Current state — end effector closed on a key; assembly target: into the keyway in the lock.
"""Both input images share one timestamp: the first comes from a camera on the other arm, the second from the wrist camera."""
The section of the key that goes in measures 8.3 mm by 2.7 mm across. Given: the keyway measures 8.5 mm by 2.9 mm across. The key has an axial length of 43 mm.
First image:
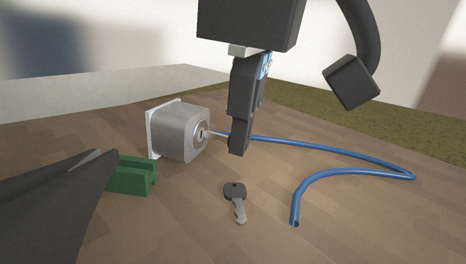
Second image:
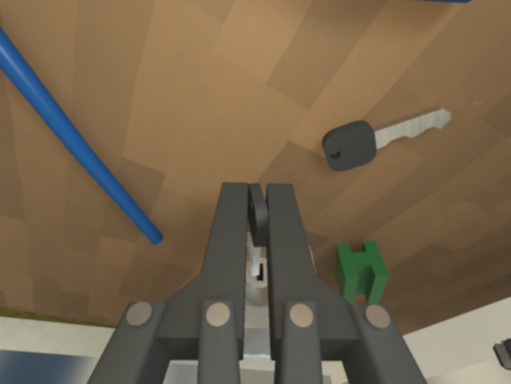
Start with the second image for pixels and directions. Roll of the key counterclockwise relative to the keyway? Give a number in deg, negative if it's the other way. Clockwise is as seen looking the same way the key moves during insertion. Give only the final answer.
+10

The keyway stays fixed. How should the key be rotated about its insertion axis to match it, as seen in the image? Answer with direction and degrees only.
clockwise 10 degrees

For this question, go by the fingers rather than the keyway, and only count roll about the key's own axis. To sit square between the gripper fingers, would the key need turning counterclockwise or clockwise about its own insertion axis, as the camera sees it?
Clockwise

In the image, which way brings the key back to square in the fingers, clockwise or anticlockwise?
clockwise

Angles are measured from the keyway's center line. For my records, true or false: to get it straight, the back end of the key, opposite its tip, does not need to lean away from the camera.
True

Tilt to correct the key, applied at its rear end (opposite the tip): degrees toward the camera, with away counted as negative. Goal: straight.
2°

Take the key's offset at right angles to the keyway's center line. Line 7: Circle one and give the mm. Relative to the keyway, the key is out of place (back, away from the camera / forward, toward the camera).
Forward, toward the camera, 1 mm

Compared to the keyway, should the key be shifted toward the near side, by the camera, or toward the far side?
Toward the far side, 1 mm.

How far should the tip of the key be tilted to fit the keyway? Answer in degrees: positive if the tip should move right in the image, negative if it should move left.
-3°

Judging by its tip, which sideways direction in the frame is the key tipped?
Right

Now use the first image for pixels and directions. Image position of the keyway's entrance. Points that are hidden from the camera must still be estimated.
(201, 134)

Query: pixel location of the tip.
(203, 133)

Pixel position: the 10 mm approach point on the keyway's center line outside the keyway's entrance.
(210, 137)

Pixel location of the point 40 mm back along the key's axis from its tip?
(243, 144)

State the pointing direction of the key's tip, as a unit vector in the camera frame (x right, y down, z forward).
[-0.94, -0.25, 0.21]

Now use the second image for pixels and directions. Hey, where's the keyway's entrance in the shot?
(260, 271)

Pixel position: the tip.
(253, 270)

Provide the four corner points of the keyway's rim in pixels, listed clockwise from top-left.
(256, 262), (263, 263), (263, 281), (256, 280)

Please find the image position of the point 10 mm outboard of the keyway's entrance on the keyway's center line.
(262, 259)

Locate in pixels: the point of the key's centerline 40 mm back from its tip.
(257, 201)

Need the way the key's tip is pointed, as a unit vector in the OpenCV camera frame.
[-0.03, 0.75, 0.67]

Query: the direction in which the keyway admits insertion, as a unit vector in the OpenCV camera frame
[-0.09, 0.71, 0.69]

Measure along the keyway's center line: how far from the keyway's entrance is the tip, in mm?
1 mm

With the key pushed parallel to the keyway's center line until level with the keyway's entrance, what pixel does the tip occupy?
(253, 272)

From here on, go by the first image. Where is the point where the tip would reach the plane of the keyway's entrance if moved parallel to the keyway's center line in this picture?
(202, 133)
